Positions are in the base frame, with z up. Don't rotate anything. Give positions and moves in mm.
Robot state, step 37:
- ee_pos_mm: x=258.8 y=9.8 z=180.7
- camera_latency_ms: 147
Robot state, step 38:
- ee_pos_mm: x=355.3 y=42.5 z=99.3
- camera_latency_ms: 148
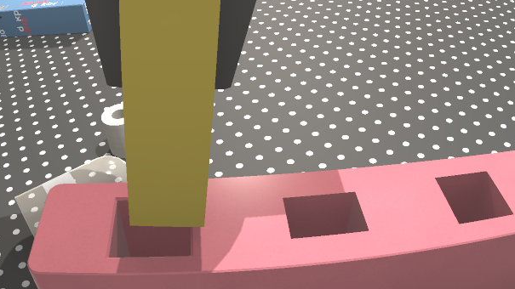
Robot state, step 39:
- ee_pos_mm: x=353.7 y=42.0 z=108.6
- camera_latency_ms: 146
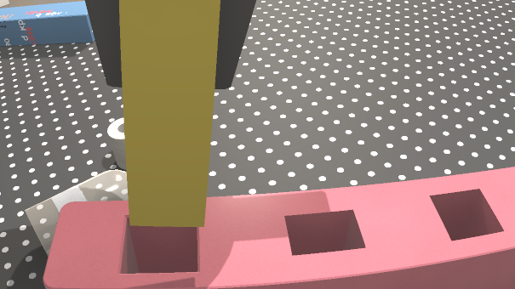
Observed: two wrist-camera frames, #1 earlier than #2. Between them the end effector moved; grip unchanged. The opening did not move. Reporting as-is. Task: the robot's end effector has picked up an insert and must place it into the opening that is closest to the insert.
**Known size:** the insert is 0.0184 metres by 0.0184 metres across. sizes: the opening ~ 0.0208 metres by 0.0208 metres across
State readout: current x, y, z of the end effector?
x=353.7 y=42.0 z=108.6

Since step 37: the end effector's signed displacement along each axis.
x=94.9 y=32.2 z=-72.1
